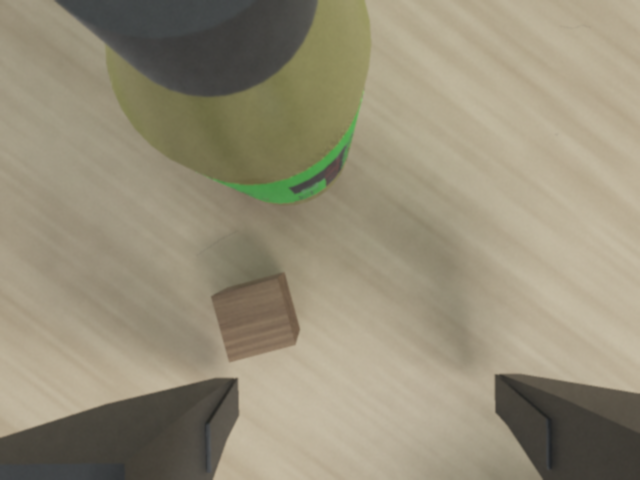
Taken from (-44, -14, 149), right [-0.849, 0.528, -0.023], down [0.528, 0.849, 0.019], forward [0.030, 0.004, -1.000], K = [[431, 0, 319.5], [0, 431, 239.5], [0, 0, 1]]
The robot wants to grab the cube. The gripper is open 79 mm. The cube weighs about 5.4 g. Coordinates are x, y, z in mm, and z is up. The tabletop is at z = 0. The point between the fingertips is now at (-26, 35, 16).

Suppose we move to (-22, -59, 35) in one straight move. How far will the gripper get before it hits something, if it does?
About 69 mm

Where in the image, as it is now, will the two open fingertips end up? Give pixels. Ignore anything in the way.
(25, 134) and (321, 126)
